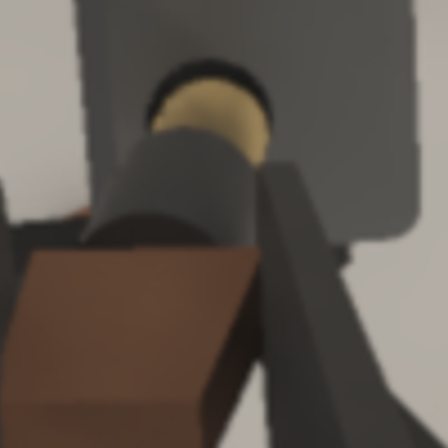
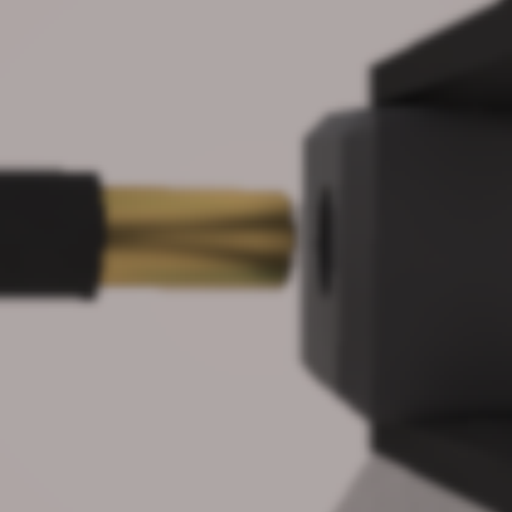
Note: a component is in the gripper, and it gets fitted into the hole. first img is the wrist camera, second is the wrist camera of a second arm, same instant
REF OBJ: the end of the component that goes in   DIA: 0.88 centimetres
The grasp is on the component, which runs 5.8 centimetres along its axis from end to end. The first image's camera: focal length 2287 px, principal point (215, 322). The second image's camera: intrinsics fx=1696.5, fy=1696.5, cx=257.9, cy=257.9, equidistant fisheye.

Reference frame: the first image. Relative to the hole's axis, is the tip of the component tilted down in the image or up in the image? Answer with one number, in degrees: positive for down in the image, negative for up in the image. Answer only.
-2
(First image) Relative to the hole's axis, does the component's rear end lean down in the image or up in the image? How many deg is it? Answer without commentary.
2 degrees down
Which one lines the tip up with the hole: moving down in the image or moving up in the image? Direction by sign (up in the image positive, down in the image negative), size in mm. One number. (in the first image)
0.1
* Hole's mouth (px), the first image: (209, 121)
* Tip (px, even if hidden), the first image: (212, 134)
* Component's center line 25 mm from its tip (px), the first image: (172, 240)
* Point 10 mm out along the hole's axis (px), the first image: (215, 154)
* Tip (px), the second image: (282, 240)
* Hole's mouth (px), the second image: (324, 242)
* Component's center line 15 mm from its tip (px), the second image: (113, 236)
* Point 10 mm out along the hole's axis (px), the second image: (210, 241)
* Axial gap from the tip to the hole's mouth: 3.7 mm
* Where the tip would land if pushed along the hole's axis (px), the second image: (324, 241)
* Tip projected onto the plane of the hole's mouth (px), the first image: (209, 122)
